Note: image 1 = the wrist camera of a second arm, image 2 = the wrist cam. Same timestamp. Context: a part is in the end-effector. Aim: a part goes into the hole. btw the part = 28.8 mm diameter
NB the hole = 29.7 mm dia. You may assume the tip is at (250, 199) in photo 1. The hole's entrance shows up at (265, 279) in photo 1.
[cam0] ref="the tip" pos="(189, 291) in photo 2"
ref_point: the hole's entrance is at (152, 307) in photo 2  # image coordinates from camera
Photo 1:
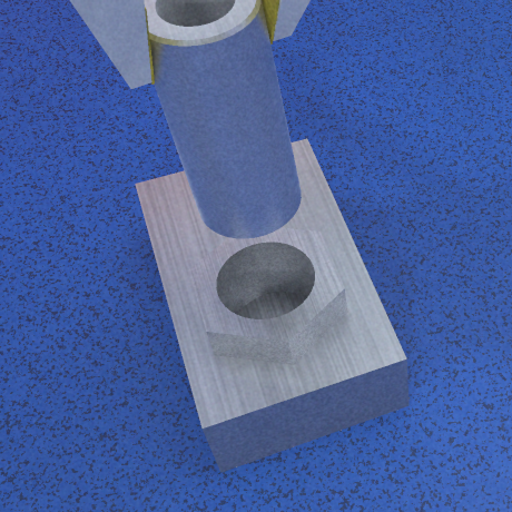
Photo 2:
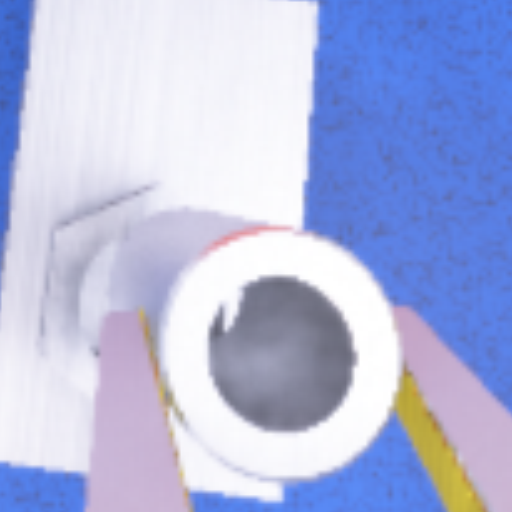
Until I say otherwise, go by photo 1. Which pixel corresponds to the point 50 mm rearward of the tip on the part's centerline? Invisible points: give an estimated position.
(211, 59)
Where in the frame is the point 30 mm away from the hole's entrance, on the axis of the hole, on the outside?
(250, 213)
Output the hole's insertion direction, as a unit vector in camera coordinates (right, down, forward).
[-0.03, 0.62, 0.78]
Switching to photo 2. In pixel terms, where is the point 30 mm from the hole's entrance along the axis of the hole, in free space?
(178, 328)
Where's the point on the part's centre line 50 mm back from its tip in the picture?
(251, 332)
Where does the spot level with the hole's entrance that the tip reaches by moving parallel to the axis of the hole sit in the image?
(162, 276)
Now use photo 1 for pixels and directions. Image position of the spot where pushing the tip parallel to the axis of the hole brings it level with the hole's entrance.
(265, 263)
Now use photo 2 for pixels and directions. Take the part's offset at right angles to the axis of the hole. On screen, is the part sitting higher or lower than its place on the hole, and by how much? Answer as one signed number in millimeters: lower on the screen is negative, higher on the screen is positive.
+6.0 mm
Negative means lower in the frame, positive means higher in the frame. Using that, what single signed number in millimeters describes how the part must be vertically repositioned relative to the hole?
-6.0 mm
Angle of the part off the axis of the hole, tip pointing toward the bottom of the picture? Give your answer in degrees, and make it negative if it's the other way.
0
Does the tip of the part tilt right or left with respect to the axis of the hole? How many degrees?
right, 1°
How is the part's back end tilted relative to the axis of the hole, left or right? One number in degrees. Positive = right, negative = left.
-1
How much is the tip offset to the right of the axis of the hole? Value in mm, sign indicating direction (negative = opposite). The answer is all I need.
2.3
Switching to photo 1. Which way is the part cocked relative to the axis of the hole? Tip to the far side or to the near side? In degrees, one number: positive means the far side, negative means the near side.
0
